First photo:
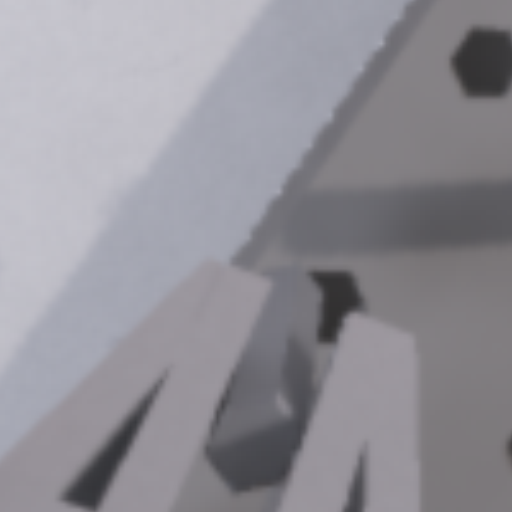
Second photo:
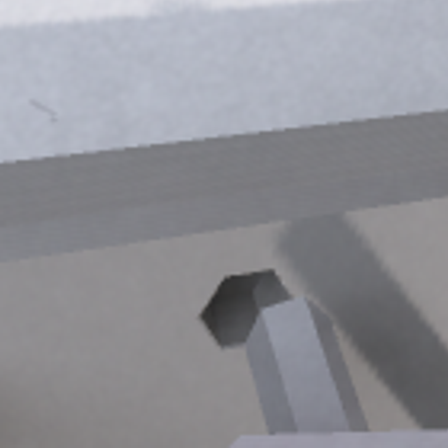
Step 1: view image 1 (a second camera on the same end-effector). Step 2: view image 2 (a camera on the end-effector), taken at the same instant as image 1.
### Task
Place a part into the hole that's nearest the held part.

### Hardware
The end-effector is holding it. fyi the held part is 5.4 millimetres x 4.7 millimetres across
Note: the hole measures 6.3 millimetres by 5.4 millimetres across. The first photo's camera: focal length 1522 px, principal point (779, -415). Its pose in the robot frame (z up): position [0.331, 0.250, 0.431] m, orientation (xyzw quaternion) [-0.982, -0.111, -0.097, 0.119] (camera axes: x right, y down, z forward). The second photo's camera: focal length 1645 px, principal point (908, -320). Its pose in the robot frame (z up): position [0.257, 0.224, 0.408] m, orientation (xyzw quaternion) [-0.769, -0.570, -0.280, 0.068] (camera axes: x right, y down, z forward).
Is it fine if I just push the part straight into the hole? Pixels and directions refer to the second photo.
Not yet. Swing the part's rear end 3° toward the camera, pivoting on its tip. Turn it 11° clockwise, as seen from its rear end. Shift the part 1.9 mm left and 3.1 mm away from the camera. Then slide it straight in.
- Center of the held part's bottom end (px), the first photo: (284, 299)
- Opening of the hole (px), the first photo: (325, 307)
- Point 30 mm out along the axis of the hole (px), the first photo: (292, 426)
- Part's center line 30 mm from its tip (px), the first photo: (255, 444)
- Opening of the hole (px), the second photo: (247, 309)
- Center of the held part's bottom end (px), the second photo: (286, 328)
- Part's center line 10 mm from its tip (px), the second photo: (316, 424)
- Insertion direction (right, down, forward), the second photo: [-0.51, -0.22, 0.83]
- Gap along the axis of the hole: 8.8 mm
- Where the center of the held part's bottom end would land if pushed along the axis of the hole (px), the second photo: (262, 261)
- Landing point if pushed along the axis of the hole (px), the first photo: (294, 273)
